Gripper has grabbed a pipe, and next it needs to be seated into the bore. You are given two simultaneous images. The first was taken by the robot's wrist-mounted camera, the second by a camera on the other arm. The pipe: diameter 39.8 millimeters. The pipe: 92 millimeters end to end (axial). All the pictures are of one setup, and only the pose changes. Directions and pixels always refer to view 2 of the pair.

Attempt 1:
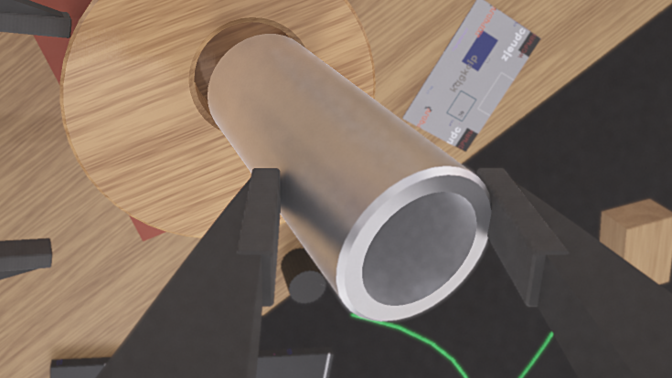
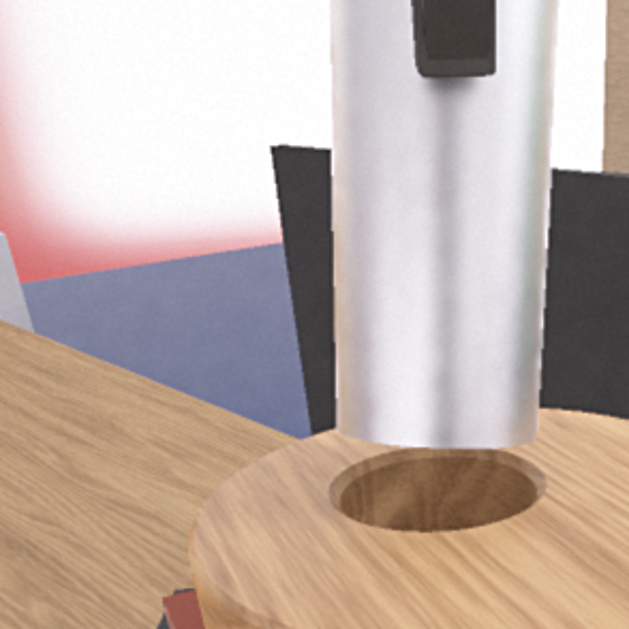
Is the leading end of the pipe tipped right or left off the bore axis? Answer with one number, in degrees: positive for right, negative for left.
-5

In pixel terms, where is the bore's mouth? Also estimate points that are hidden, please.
(438, 484)

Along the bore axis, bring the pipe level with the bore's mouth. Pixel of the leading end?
(441, 479)

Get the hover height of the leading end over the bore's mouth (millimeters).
10.0

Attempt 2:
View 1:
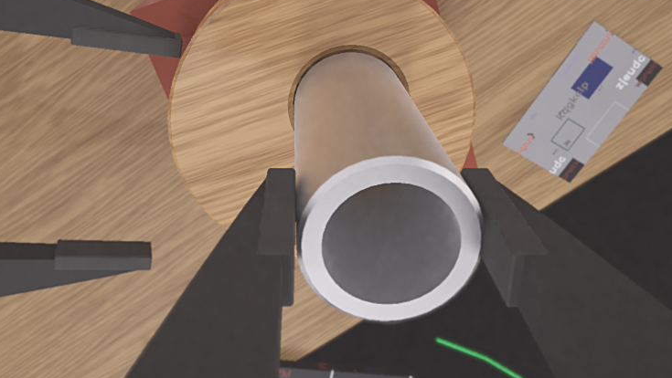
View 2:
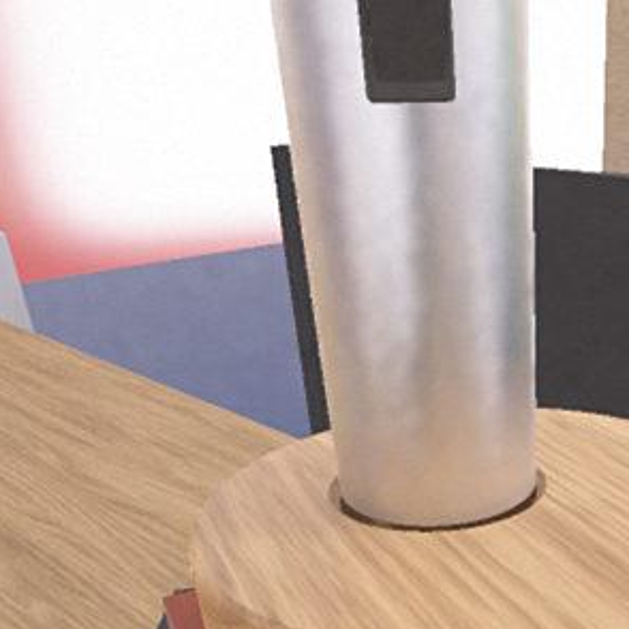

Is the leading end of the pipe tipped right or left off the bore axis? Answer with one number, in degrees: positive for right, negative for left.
0

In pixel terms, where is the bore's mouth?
(438, 484)

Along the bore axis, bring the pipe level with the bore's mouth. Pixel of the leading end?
(439, 484)

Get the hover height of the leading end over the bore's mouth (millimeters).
1.0

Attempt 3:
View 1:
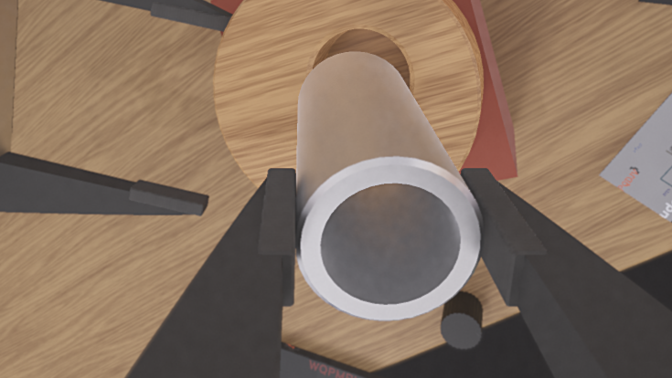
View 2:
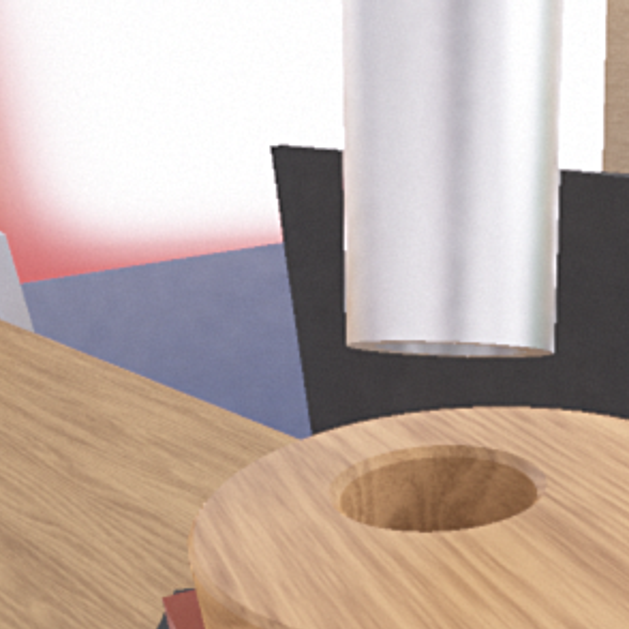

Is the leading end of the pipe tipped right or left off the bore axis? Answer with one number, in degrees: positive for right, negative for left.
-4

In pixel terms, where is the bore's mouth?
(438, 484)

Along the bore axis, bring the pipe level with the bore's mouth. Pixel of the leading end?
(458, 474)

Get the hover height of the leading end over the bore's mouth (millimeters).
25.9
